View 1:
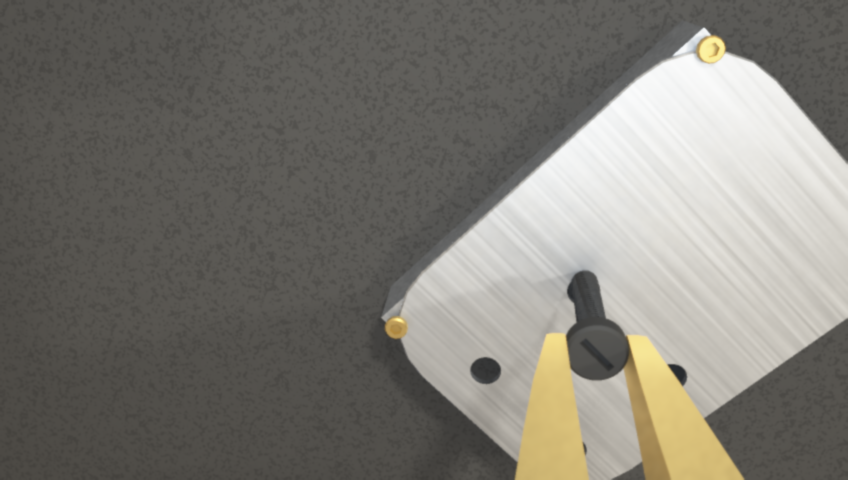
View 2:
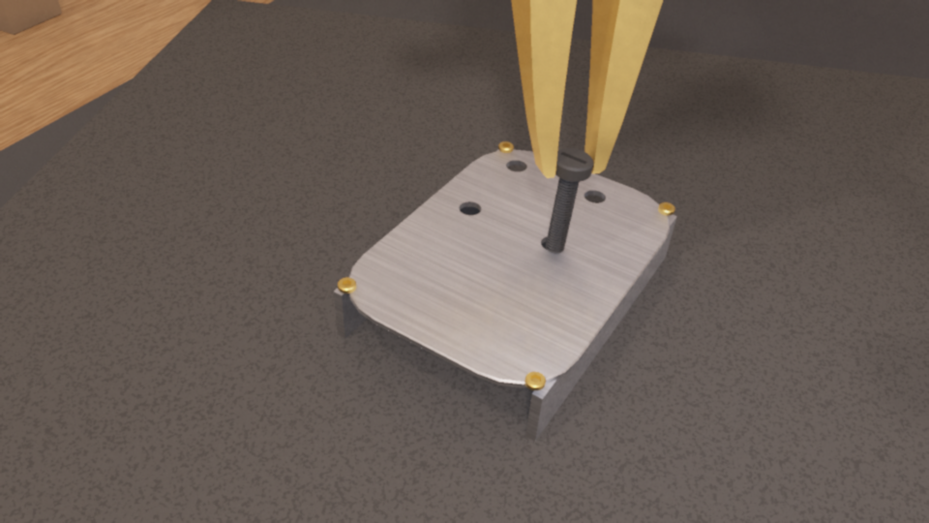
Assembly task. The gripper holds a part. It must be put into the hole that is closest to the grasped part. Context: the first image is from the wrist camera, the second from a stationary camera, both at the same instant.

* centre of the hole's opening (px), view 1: (583, 291)
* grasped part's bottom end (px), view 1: (584, 282)
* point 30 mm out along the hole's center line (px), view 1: (602, 358)
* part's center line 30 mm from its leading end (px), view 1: (595, 347)
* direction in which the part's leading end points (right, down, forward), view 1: [0.13, -0.35, 0.93]
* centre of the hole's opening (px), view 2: (552, 243)
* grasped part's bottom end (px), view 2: (554, 247)
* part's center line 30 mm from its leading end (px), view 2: (572, 166)
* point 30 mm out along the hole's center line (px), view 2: (565, 162)
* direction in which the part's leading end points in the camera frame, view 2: [-0.09, 0.76, 0.65]
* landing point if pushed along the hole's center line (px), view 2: (554, 248)
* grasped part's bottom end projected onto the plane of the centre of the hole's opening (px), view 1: (584, 281)

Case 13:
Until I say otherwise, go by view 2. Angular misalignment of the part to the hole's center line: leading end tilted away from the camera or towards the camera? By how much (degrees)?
towards, 1°

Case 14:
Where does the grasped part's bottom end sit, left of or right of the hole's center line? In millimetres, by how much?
right, 0.9 mm

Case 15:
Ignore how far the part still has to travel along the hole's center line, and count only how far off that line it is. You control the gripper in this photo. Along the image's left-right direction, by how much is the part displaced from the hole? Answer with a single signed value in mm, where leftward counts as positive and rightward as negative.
-0.9 mm

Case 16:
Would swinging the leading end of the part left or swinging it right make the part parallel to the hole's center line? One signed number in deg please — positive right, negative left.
+2

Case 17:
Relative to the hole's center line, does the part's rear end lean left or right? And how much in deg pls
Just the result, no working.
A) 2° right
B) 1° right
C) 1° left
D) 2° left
A

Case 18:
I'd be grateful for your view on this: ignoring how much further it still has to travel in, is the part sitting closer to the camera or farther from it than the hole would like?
closer

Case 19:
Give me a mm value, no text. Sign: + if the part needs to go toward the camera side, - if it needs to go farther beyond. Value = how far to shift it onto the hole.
-2.1
